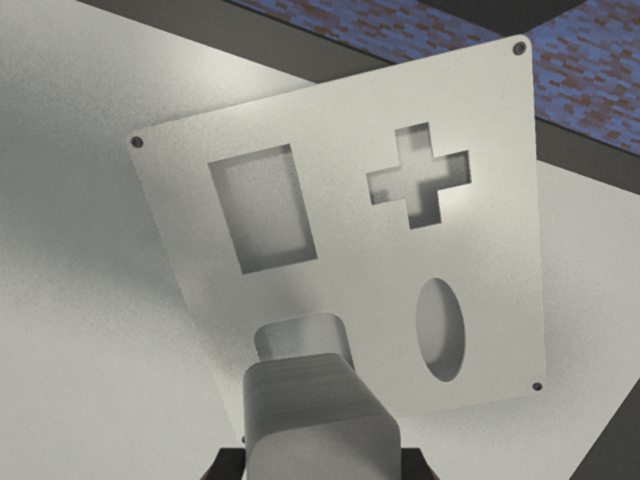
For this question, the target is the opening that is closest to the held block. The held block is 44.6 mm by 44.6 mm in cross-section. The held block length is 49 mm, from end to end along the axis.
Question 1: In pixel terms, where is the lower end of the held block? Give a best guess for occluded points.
[297, 408]
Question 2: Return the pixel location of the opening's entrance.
[305, 359]
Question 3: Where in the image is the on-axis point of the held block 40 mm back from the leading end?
[321, 476]
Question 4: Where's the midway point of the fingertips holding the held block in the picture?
[320, 457]
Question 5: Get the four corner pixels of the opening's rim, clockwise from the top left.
[248, 328], [340, 309], [359, 387], [273, 403]
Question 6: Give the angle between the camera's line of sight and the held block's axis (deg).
30°
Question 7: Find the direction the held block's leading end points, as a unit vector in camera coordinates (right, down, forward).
[-0.25, -0.04, 0.97]
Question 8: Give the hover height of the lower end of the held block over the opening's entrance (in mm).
42 mm
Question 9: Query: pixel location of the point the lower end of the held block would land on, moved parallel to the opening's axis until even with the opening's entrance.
[302, 349]
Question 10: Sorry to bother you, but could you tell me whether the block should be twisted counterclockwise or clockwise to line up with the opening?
Counterclockwise
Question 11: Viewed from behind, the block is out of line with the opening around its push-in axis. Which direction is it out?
Clockwise
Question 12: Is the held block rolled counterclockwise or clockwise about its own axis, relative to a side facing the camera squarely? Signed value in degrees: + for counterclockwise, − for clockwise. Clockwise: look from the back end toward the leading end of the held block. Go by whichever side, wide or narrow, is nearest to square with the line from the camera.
-17
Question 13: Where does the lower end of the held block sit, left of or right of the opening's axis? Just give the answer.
Left
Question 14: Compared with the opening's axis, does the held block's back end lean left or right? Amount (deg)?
Right, 13°
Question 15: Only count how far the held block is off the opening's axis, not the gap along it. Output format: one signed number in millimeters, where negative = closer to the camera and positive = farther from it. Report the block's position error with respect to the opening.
-6
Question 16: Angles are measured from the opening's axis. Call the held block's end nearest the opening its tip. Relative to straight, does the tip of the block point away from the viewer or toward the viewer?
away
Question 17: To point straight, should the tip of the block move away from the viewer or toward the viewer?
toward
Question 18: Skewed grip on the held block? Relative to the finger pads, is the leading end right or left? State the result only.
Left
